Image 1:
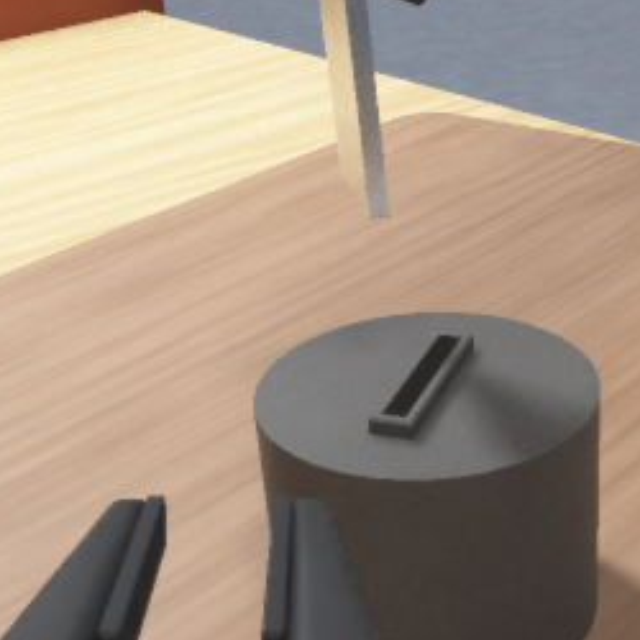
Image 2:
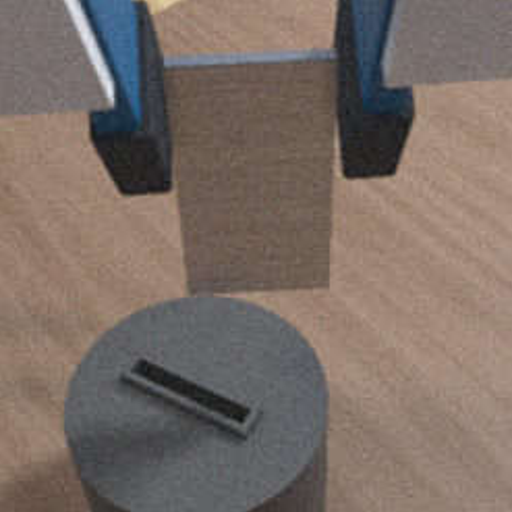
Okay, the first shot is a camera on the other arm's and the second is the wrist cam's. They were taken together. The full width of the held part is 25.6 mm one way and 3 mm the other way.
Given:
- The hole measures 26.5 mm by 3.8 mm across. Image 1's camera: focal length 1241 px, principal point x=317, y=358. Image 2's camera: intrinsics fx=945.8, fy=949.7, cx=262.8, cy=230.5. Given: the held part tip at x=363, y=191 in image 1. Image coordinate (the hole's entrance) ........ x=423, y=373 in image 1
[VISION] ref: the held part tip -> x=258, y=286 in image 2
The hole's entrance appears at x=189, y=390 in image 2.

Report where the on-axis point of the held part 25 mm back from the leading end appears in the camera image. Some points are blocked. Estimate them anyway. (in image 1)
x=344, y=27
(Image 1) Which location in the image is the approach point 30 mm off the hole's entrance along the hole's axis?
x=412, y=187
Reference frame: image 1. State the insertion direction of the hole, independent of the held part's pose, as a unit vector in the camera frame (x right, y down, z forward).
[0.09, 0.89, 0.45]
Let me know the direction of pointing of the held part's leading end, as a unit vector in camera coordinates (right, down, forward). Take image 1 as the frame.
[0.13, 0.89, 0.44]
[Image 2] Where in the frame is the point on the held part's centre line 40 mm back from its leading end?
x=251, y=110
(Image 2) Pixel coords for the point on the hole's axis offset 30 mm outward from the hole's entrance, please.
x=173, y=293
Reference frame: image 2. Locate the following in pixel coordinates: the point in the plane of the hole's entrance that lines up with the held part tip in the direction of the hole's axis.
x=263, y=366
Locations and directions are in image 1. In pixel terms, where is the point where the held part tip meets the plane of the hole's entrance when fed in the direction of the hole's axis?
x=375, y=336
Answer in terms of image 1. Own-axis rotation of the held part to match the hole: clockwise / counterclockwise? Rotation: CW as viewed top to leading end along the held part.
Clockwise
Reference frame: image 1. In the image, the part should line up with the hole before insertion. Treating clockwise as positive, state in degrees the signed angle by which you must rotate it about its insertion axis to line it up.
+32°
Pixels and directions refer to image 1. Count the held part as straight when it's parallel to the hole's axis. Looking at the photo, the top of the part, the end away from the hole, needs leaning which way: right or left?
right
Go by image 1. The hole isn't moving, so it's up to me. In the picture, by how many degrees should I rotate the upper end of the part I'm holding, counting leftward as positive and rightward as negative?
-2°
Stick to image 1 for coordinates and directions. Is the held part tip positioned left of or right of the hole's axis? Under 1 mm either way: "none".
Left
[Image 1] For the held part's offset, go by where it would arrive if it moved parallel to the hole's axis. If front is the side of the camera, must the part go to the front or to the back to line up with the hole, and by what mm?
To the front, 13.9 mm.
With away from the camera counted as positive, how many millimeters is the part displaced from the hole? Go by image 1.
13.9 mm
